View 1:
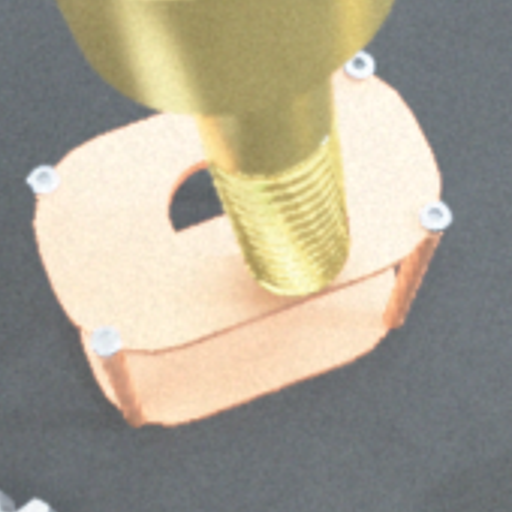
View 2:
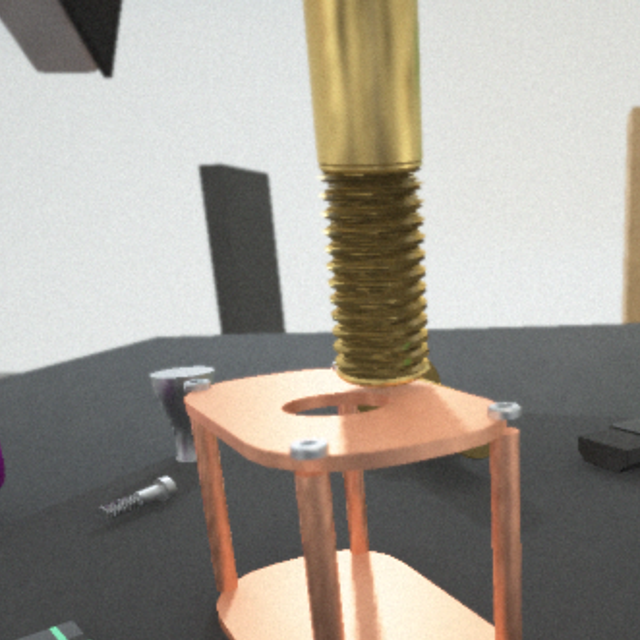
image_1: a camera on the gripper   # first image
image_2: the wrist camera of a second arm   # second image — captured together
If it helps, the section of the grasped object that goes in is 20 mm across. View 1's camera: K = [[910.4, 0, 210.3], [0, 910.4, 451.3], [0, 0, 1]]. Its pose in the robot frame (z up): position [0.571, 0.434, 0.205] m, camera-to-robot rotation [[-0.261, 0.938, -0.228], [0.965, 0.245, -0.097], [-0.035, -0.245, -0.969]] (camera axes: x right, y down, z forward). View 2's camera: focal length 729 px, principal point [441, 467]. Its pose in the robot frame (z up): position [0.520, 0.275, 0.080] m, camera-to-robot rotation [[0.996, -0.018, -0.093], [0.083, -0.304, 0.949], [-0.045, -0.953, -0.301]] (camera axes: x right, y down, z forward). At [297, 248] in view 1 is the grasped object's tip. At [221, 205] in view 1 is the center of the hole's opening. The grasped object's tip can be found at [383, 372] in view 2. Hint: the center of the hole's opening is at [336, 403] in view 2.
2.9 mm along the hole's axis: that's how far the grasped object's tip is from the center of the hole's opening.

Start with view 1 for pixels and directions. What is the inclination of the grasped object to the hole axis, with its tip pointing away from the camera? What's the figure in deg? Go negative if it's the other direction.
0

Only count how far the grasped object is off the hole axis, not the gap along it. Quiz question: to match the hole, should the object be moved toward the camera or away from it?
Away from it

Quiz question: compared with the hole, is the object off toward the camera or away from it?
Toward it

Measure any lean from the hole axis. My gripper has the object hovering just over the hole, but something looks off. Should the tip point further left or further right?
Further left.

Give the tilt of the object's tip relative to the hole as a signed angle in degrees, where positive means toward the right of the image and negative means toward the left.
+9°

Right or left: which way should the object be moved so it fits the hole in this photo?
left

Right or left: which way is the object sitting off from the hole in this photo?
right

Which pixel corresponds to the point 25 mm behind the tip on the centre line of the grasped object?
[279, 174]

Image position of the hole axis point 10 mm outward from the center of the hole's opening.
[220, 177]

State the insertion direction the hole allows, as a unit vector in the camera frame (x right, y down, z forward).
[0.03, 0.25, 0.97]

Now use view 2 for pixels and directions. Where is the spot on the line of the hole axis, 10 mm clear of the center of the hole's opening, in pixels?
[331, 350]

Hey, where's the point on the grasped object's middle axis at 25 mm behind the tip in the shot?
[375, 248]

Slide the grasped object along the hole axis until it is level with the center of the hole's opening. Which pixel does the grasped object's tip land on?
[384, 385]

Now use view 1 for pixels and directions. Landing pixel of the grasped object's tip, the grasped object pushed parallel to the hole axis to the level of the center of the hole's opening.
[296, 255]

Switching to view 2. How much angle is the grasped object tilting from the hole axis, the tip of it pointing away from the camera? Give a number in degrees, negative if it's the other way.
9
